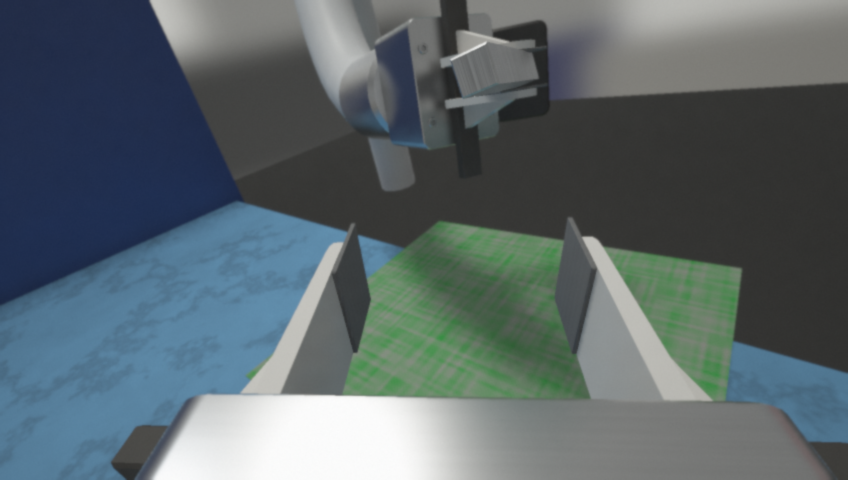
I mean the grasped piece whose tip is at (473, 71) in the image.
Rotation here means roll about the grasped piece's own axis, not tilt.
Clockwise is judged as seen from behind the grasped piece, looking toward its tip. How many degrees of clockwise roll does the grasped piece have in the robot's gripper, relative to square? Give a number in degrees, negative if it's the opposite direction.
13.2
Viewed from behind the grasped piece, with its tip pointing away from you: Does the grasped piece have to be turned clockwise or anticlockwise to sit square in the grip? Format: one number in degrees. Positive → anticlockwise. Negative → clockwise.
13.2
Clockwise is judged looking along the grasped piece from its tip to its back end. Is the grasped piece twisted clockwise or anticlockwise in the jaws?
anticlockwise
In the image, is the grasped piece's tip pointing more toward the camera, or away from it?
toward
